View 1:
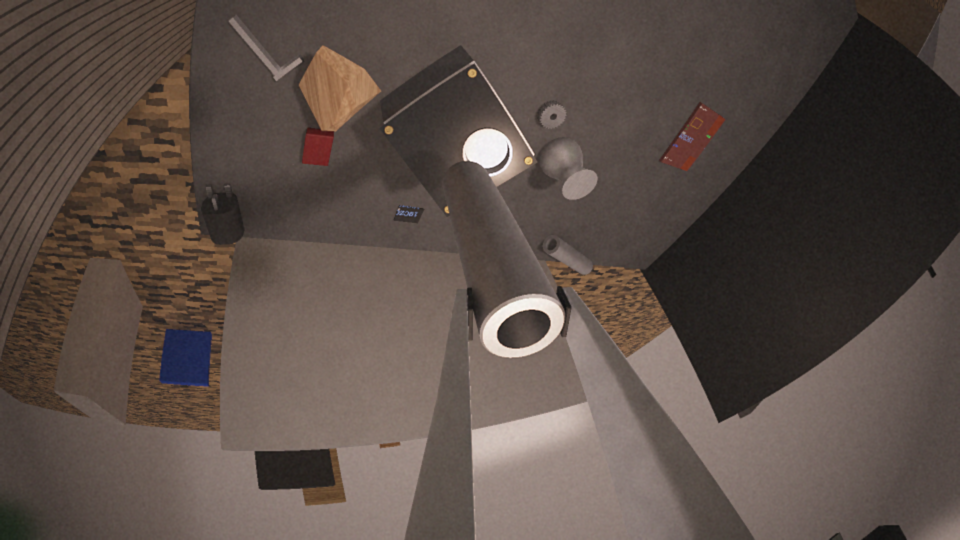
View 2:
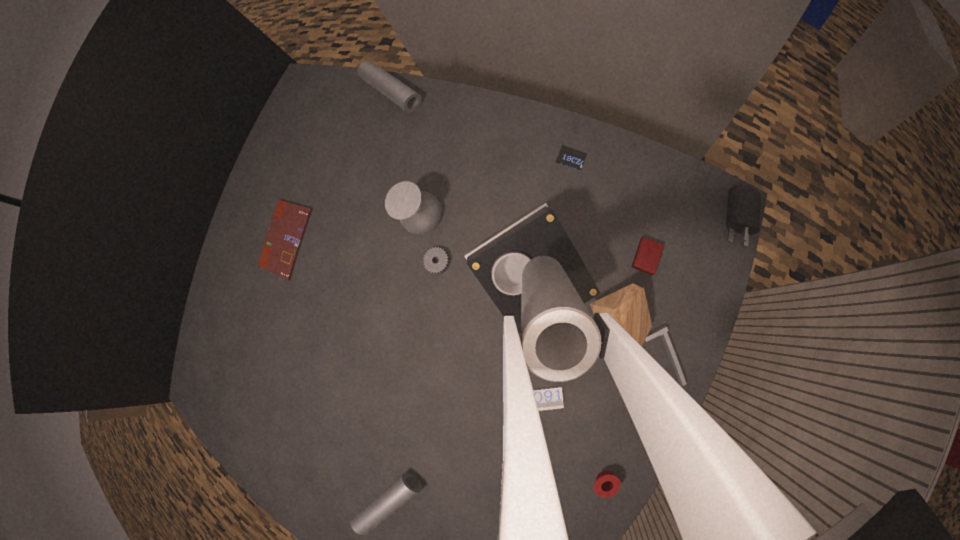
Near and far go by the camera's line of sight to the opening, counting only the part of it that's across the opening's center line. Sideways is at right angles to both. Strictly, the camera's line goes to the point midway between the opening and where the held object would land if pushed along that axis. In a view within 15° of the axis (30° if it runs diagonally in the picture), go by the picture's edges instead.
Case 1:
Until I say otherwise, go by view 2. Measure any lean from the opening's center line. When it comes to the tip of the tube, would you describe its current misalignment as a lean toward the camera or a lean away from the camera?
Away
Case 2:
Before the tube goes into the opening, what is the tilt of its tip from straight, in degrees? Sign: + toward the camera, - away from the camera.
-8°
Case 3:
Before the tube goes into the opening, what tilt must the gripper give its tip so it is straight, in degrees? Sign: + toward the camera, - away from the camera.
+8°
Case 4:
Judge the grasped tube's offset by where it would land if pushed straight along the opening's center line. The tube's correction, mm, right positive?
-19.1 mm
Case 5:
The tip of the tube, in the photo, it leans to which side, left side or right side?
right
